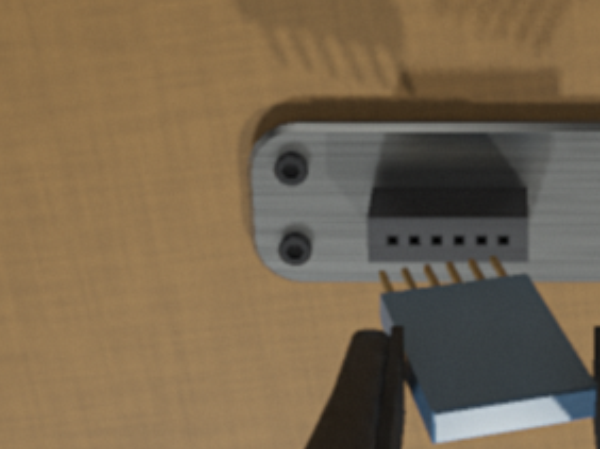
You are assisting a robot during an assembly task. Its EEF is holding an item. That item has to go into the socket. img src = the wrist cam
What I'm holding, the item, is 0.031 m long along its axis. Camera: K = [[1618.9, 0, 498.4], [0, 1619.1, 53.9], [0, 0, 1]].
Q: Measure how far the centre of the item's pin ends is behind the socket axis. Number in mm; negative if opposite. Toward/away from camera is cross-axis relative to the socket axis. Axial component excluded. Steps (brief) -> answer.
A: Leading end at (437, 265), socket at (447, 240)
Gap along the axis ≈ 5.9 mm
Pushed straight in, it lands at (439, 241)
Its miss has a component of 1.4 px away from the viewer
Scale that way ≈ 7.83 px/mm
Offset = 1.4 / 7.83 = 0.2 mm
Final answer: 0.2
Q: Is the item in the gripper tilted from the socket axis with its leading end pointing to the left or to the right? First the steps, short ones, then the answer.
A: Leading end at (437, 265)
30 mm back along its center line: (514, 411)
If it were straight, that would be at (426, 416)
The difference has a component of 87.5 px to the right
At about 10.62 px/mm, that's 87.5 / 10.62 = 8.2 mm
Its back end leans asin(8.2 / 30) = 16° that way, so its leading end points to the left
Final answer: left
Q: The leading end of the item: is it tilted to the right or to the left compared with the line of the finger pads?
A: left
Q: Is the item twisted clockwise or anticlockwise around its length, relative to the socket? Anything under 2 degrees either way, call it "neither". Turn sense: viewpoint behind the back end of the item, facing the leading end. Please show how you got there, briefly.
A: Across its leading end, its midline runs from (378, 273) to (496, 258)
Matched to the socket, that would run from (378, 273) to (496, 258)
So it's rolled about 0°
Final answer: neither
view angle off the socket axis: 27 degrees
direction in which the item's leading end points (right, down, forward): [-0.27, -0.34, 0.90]
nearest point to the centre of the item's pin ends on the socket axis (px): (446, 265)
